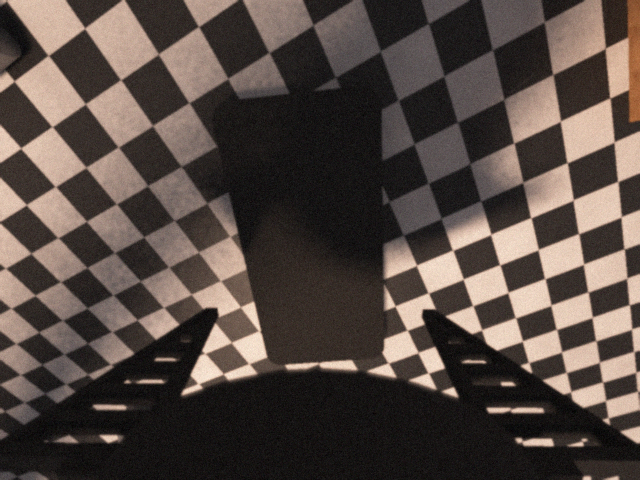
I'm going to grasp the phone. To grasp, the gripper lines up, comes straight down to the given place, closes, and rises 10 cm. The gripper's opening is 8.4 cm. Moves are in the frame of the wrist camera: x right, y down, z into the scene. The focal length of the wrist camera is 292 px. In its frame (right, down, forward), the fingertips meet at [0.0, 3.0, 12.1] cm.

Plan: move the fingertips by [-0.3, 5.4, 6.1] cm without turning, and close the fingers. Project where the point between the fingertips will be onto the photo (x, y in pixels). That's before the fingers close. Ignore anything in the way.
[314, 374]

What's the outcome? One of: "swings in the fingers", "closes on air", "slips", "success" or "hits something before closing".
closes on air
